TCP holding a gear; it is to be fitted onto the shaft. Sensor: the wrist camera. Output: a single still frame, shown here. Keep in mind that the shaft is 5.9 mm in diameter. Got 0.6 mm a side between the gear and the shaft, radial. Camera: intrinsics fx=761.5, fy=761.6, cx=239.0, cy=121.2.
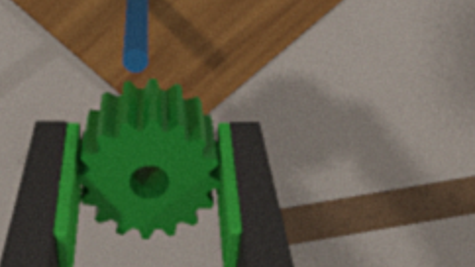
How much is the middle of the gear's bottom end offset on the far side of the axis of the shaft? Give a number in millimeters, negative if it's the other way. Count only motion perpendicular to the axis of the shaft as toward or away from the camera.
0.6

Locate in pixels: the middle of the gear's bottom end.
[149, 136]

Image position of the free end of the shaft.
[135, 61]

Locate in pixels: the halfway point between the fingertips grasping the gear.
[149, 145]

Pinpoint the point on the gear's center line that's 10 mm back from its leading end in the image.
[149, 164]

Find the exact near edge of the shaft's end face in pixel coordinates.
[135, 49]

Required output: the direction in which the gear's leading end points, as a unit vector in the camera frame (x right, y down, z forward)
[-0.10, -0.49, 0.86]

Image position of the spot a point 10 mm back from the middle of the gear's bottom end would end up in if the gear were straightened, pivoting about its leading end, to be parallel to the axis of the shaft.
[149, 164]

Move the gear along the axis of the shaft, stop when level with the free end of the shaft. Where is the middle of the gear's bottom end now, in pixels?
[149, 64]
